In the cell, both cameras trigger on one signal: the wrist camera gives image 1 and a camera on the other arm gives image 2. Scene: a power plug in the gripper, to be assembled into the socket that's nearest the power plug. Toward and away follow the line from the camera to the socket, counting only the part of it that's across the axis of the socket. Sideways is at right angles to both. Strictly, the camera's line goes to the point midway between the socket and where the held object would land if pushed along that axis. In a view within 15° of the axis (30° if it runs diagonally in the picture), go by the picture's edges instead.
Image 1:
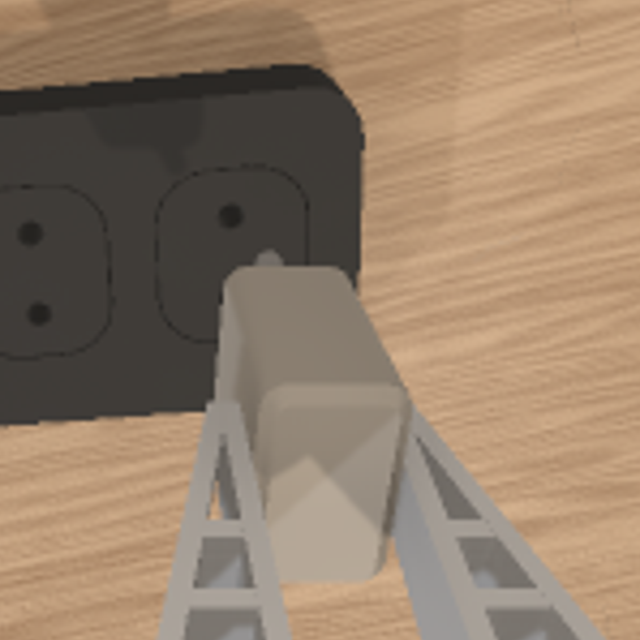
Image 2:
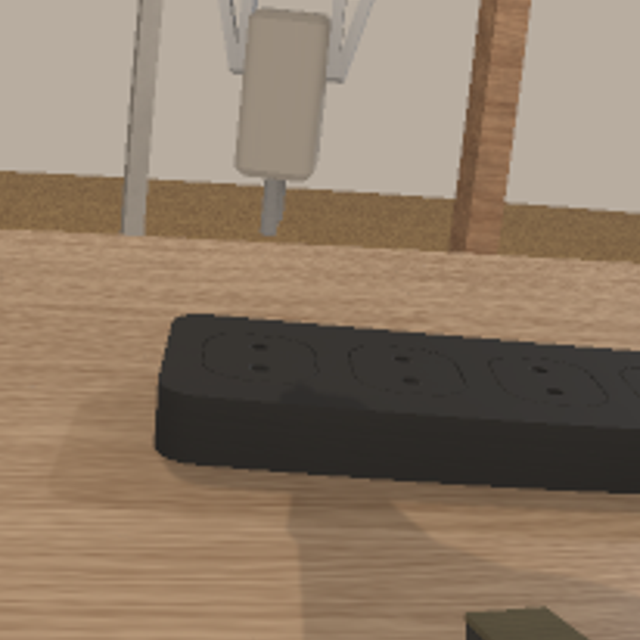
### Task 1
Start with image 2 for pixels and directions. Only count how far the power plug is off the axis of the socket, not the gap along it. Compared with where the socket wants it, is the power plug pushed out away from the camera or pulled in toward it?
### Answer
Pulled in
